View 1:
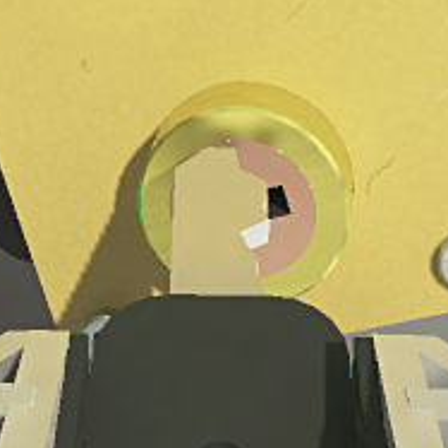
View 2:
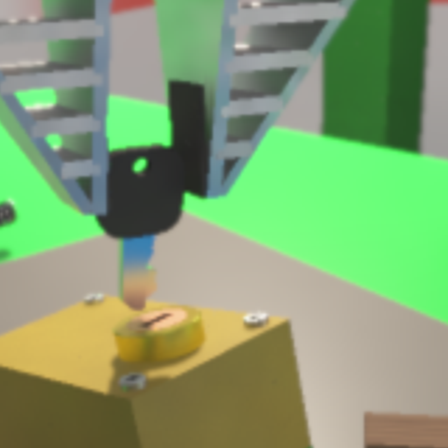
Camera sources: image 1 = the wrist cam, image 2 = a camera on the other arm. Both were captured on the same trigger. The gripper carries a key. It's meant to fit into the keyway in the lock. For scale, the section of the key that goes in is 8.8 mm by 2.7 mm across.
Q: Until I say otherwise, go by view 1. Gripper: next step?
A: Swing the key's rear end 11° to the left and 13° toward the viewer, pivoting on its leading end. Twist it 19° anticlockwise, as seen from its rear end. Shift the key 3.3 mm to the right and 5.7 mm away from the viewer. Then slide it straight in.
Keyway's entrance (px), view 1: (242, 209)
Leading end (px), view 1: (221, 158)
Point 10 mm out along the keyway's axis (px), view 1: (229, 260)
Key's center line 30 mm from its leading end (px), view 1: (220, 412)
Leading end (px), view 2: (137, 308)
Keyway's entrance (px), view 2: (156, 320)
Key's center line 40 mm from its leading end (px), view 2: (140, 149)
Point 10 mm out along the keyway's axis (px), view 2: (147, 280)
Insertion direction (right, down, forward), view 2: [0.22, 0.94, 0.26]
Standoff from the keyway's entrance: 2.3 mm
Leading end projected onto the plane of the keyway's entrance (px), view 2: (139, 317)
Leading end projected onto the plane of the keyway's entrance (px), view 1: (224, 148)
